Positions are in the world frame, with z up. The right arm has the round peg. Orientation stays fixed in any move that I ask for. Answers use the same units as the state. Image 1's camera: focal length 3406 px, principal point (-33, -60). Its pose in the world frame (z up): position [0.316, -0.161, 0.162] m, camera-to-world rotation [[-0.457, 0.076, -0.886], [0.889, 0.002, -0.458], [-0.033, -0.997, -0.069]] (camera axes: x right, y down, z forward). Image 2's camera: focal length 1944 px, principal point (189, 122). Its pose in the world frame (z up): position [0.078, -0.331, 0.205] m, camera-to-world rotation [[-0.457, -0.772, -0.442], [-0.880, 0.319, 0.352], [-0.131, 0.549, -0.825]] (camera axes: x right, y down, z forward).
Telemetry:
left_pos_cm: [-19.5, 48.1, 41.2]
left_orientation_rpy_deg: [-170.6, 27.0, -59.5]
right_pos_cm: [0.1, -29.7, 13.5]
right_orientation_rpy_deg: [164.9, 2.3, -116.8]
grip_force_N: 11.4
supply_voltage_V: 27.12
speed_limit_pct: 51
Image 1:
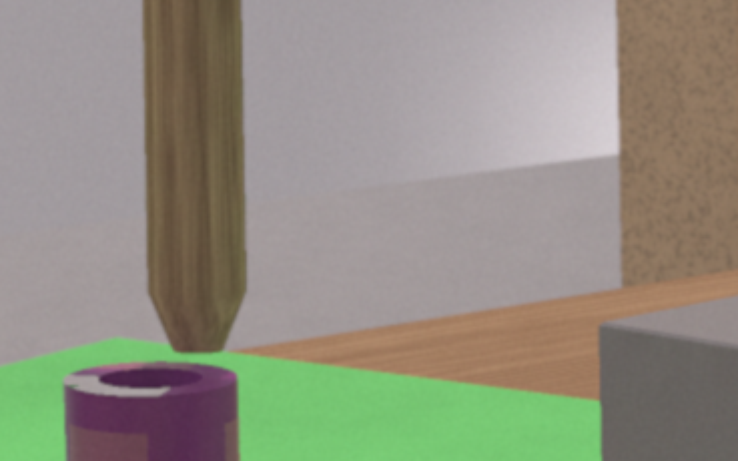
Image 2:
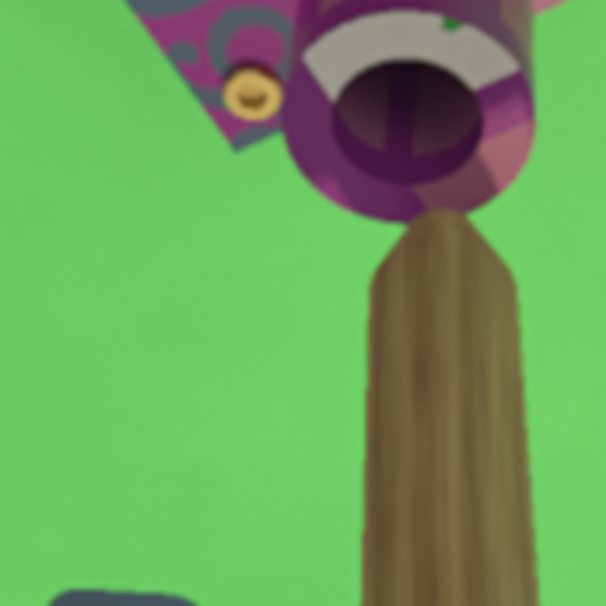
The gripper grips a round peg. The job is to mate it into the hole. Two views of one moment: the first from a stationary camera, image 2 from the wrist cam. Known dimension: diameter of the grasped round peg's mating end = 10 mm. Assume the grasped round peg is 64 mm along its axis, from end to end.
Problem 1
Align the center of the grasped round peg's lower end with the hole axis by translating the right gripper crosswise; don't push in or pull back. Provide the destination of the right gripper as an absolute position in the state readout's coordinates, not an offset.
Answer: [1.0, -29.8, 13.5]

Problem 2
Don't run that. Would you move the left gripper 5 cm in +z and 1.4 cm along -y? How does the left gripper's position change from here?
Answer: [0.0, -1.4, 5.0]
